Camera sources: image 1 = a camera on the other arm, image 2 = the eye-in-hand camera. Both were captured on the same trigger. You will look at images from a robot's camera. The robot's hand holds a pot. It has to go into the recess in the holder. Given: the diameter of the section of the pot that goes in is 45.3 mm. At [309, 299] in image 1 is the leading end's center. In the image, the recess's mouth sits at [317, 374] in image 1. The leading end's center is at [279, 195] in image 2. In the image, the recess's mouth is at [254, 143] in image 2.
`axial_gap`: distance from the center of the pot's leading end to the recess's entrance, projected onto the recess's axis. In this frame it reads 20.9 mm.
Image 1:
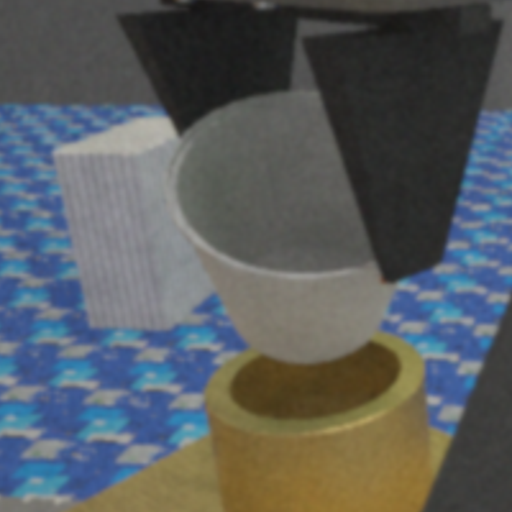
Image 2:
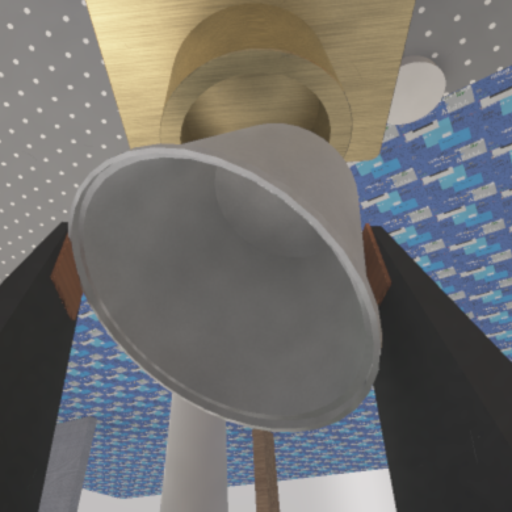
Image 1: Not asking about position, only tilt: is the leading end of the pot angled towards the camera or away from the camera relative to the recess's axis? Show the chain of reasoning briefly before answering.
If it were straight, the pot would be seen about 67° from end-on
It's seen about 38° from end-on
Its back end leans 67 - 38 = 29° towards the camera, so its leading end points away from the camera
Final answer: away

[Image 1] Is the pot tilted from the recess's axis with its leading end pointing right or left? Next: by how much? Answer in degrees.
left, 4 degrees

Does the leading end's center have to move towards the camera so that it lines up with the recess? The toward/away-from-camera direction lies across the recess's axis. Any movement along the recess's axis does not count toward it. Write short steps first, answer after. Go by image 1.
Image 1: leading end at [309, 299], recess at [317, 374]
Image 2: leading end at [279, 195], recess at [254, 143]
Let g be the gap along the axis, d the offset away from image 1's camera, and s the offset to the right in image 1
s ≈ 0.3 mm
In image 1 it looks 22.3 mm out along the axis: 0.88 g + 0.47 d = 22.3
In image 2 it looks 6.0 mm across the axis (right is positive): 0.75 d - 0.66 s = 6.0
Solving: g = 20.9 mm, d = 8.3 mm
Final answer: yes

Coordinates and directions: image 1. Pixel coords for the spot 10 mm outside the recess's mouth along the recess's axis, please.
[313, 344]

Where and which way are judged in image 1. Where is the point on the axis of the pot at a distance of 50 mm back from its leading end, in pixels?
[308, 180]

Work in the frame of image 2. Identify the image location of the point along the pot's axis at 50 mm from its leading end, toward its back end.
[200, 302]

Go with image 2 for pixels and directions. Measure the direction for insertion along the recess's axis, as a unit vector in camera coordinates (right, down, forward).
[0.03, -0.68, 0.73]

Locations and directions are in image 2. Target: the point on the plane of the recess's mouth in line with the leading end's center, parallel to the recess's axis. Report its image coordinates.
[273, 154]

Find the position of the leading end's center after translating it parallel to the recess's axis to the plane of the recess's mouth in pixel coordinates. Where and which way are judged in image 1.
[316, 361]
